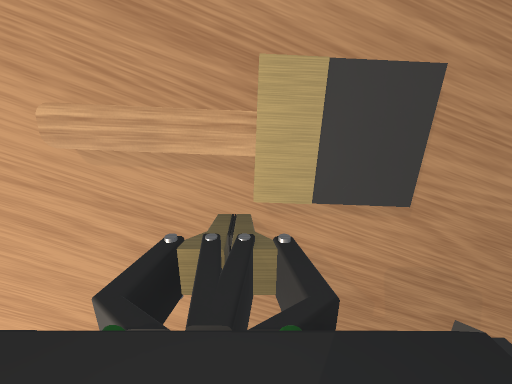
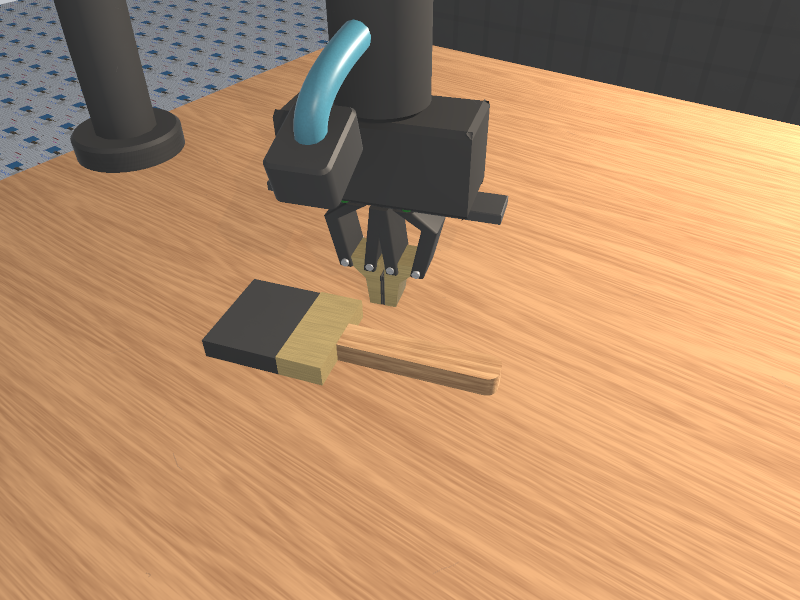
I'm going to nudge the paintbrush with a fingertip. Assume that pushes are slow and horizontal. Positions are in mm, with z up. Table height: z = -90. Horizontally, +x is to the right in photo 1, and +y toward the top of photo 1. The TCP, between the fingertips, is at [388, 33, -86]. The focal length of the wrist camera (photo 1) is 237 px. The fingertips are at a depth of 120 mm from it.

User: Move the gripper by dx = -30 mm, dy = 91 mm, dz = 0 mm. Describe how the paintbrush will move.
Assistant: It slides, and turns clockwise by about 40° (seen from above).
